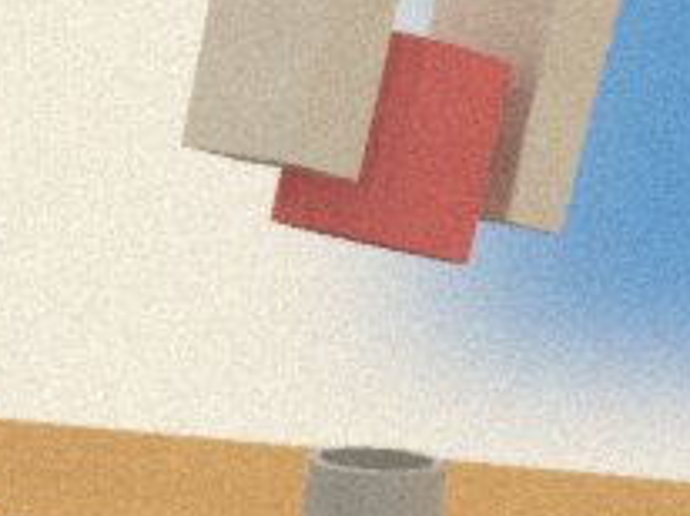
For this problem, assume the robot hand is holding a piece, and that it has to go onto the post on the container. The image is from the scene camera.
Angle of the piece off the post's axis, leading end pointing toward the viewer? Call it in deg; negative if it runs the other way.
8

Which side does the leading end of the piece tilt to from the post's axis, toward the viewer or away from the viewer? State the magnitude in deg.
toward, 8 deg

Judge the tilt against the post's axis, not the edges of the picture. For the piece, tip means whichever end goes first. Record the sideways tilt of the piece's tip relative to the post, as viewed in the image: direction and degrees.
Left, 9°

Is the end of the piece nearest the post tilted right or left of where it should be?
left
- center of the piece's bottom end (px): (368, 242)
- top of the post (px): (376, 458)
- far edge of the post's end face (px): (377, 446)
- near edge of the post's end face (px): (375, 472)
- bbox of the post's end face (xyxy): [307, 445, 445, 472]
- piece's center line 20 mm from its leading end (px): (405, 80)
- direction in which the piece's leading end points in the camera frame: [-0.21, 0.97, -0.10]
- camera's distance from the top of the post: 34.0 cm
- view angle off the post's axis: 79 deg
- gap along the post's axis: 25.7 mm
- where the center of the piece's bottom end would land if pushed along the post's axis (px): (352, 456)
